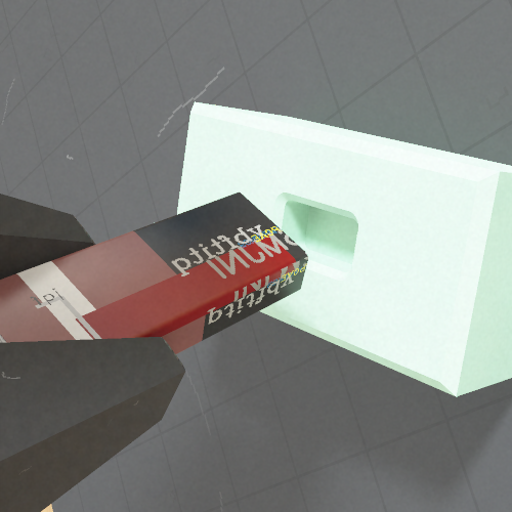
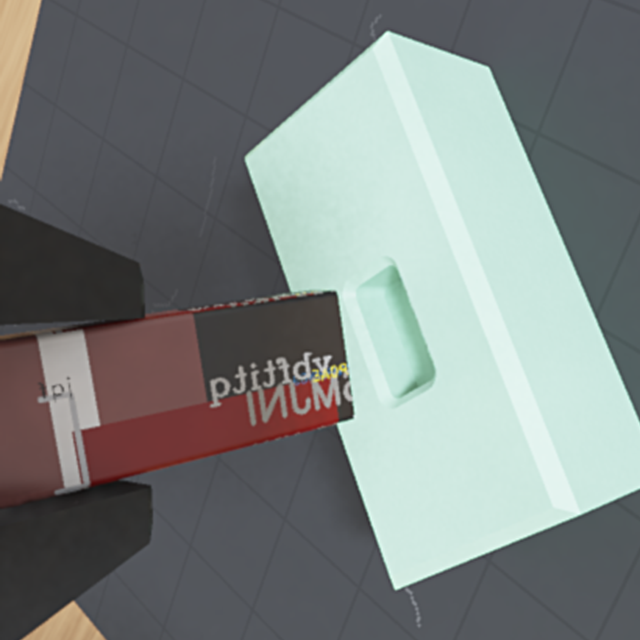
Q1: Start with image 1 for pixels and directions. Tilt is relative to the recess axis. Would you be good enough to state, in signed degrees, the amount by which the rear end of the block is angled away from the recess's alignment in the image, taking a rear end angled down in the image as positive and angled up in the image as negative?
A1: +20°

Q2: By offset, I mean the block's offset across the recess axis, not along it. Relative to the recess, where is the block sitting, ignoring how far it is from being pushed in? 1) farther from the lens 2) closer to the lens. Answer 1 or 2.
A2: 2

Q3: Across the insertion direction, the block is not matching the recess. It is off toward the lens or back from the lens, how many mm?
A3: Toward the lens, 2 mm.

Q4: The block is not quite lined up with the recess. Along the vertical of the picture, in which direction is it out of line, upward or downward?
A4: Downward

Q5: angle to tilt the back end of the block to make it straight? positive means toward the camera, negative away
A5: +7°

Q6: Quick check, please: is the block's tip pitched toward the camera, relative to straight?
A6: Yes

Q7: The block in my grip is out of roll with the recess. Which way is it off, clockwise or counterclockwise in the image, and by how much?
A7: Clockwise, by 25°.

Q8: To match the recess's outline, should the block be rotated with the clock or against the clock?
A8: against

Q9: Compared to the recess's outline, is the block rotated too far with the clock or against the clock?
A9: with
